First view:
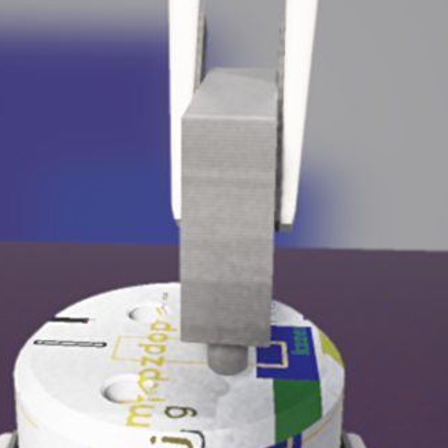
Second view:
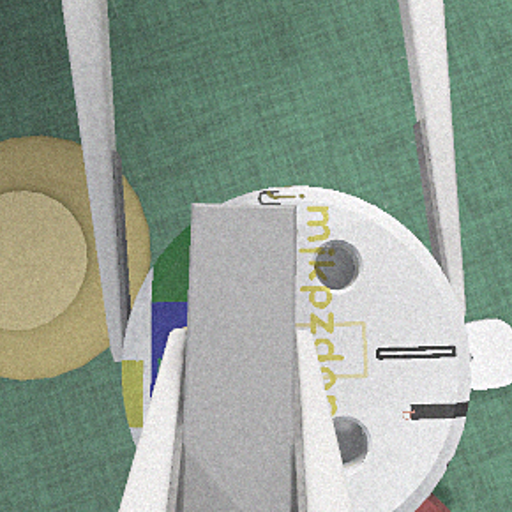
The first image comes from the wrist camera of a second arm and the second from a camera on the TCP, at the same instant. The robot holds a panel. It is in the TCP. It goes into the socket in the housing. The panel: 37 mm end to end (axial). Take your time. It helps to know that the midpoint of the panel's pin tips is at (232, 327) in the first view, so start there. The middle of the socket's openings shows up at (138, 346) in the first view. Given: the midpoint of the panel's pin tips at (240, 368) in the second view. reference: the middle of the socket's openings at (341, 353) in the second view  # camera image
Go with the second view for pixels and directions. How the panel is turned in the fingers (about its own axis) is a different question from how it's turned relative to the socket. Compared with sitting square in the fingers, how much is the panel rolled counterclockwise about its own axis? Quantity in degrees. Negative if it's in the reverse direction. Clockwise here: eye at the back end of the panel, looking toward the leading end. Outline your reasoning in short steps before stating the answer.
Across its leading end, its midline runs from (220, 368) to (260, 369)
Square in the fingers, that would run from (220, 368) to (260, 369)
So it's rolled about 0°
=> 0
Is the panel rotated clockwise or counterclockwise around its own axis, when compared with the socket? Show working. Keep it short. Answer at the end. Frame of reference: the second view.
Across its leading end, its midline runs from (220, 368) to (260, 369)
Matched to the socket, that would run from (220, 369) to (260, 368)
So it's rolled about 2° clockwise
=> Clockwise
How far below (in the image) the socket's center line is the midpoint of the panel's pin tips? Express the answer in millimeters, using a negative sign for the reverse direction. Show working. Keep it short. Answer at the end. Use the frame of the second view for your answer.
Leading end at (240, 368), socket at (341, 353)
Gap along the axis ≈ 3.2 mm
Pushed straight in, it lands at (240, 367)
Its miss has a component of 13.4 px toward the bottom of the picture
Scale that way ≈ 7.51 px/mm
Offset = 13.4 / 7.51 = 1.8 mm
=> +1.8
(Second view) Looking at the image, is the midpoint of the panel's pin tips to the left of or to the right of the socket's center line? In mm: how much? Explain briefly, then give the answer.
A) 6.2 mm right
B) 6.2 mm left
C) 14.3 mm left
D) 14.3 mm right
Leading end at (240, 368), socket at (341, 353)
Gap along the axis ≈ 3.2 mm
Pushed straight in, it lands at (240, 367)
Its miss has a component of 100.7 px left
Scale that way ≈ 7.04 px/mm
Offset = 100.7 / 7.04 = 14.3 mm
=> C
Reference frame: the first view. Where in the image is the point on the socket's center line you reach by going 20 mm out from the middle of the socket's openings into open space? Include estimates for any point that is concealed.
(137, 224)
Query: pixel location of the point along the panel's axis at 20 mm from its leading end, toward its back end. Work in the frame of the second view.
(240, 379)
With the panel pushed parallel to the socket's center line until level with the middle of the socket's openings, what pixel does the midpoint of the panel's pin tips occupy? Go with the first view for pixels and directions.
(232, 346)
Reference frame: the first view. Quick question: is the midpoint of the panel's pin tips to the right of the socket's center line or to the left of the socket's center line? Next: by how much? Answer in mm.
Right, 14.4 mm
